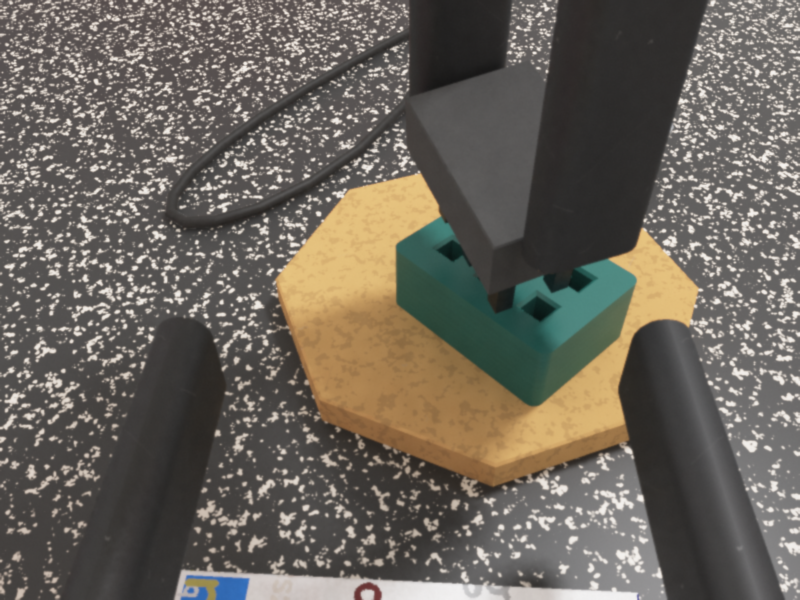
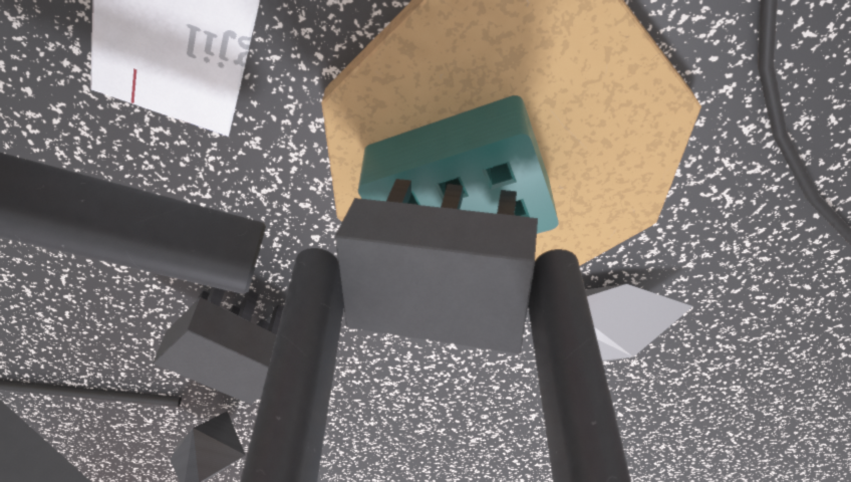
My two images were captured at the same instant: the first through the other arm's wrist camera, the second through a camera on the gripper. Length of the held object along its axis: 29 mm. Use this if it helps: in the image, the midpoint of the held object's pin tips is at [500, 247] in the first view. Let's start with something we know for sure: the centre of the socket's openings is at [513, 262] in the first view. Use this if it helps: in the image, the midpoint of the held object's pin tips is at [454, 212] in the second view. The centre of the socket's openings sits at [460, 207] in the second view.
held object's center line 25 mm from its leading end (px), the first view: [511, 162]
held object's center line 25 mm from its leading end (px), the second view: [435, 284]
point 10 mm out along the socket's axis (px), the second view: [461, 235]
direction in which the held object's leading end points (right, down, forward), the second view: [0.21, -0.60, 0.77]
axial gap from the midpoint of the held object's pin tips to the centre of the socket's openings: 6.9 mm
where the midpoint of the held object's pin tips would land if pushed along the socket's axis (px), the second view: [453, 193]
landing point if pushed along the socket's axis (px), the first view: [497, 272]
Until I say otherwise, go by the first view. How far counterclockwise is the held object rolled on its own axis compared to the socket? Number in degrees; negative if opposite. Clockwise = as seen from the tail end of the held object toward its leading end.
-21
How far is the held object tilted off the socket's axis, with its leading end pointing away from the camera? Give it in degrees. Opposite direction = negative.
12
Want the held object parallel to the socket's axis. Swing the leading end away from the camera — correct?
no
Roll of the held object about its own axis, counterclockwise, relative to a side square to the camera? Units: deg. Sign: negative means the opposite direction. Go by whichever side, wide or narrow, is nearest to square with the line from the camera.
31
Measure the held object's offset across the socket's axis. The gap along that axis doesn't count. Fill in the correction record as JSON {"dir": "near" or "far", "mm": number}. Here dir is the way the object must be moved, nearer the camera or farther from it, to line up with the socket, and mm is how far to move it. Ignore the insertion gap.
{"dir": "far", "mm": 3.8}
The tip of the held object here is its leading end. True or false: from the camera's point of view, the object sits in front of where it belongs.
True
